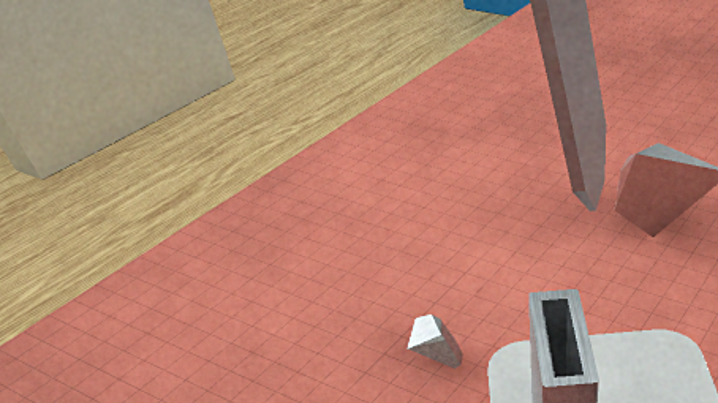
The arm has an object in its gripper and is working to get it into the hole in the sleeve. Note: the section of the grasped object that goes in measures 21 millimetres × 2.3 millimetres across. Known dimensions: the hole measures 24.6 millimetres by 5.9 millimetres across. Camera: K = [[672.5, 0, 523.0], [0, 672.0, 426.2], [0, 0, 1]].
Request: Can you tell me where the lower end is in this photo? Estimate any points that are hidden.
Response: [597, 195]
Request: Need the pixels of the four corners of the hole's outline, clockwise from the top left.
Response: [541, 299], [567, 297], [584, 373], [554, 376]
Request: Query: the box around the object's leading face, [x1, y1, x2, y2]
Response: [589, 180, 604, 211]
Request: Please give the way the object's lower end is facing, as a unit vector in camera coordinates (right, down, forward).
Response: [0.25, 0.61, 0.75]
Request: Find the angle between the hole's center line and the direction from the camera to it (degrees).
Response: 49°
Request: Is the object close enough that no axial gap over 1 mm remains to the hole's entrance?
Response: No
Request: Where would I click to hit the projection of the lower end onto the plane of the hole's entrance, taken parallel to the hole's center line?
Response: [591, 310]
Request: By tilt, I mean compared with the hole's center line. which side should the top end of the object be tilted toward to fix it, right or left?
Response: right
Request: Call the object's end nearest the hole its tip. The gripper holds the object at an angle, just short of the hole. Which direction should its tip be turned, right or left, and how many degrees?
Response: Left, 12 degrees
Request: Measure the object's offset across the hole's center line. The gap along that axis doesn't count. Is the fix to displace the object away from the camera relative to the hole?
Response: No
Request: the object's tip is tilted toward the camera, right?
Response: no
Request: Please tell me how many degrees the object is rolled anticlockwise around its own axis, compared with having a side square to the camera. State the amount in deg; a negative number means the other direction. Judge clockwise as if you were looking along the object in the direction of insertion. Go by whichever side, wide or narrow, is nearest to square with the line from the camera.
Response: -16
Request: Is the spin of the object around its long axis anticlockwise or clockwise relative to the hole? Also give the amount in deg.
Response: Clockwise, 20°
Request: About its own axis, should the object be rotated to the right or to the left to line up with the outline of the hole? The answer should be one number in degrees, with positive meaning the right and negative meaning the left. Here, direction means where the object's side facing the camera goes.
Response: 20
